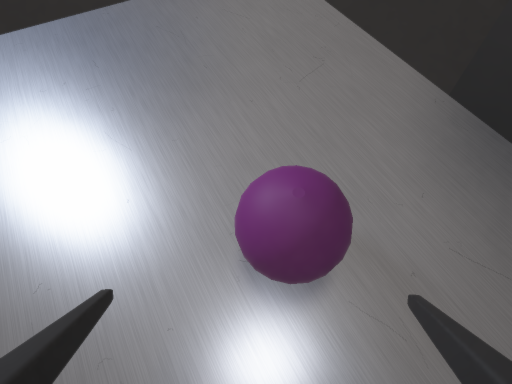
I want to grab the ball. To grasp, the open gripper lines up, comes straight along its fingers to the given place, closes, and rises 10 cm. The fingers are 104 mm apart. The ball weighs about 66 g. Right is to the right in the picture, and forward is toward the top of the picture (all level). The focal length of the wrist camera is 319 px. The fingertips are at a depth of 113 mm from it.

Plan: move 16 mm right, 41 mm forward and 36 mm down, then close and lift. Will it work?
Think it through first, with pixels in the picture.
Open fingertips: [189, 231] and [390, 234]
Their height above the table: 26 mm
Way in: clear.
The fingers overlap it by 29 mm from their tips.
Width at the pads: 58 mm
Once gripped, the pads press on it about 10° from head-on.
Weight: about 66 g
Center of mass: [292, 223]
The pads can hold that.
Answer: Yes

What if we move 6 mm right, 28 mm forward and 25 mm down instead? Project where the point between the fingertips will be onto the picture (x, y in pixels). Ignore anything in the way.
[272, 248]

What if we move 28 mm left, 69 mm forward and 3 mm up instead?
[197, 142]

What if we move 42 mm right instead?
[379, 296]

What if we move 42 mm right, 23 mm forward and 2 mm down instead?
[364, 237]

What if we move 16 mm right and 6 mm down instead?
[301, 299]

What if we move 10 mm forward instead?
[259, 269]

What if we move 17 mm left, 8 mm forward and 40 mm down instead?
[222, 301]
